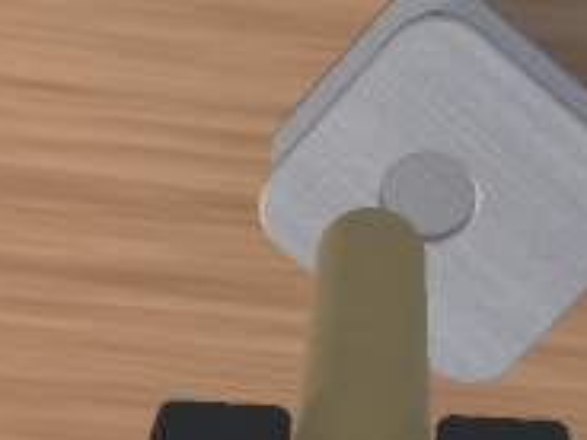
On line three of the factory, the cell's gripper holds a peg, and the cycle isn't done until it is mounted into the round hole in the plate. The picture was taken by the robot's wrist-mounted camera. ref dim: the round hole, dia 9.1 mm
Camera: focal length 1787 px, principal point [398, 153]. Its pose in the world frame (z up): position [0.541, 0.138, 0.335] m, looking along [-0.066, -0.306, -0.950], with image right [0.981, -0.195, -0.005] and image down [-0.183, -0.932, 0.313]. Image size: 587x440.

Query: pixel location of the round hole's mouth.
[429, 198]
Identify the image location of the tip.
[371, 256]
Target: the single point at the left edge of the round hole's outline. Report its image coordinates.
[381, 198]
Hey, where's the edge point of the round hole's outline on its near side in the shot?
[429, 153]
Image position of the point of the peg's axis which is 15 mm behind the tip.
[366, 339]
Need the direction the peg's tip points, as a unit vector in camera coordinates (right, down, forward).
[0.00, -0.35, 0.94]
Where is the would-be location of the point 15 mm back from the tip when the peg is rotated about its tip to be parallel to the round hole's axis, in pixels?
[366, 333]
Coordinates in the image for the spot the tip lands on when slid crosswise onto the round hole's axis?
[432, 315]
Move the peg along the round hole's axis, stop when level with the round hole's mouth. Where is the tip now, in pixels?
[376, 147]
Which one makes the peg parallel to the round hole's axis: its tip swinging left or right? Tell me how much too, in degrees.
0°
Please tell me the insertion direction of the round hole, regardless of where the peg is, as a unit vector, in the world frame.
[0.00, 0.00, -1.00]
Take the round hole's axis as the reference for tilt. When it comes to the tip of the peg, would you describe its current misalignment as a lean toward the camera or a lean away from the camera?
Toward
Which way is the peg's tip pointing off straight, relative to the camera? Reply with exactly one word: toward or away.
toward
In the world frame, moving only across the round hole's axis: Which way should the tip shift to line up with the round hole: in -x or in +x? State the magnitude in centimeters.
+x, 0.39 cm
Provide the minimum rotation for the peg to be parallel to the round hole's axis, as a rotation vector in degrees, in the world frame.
[-2, 0, 0]
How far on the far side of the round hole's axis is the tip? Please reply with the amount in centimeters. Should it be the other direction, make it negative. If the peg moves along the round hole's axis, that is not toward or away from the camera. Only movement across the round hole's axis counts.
-0.50
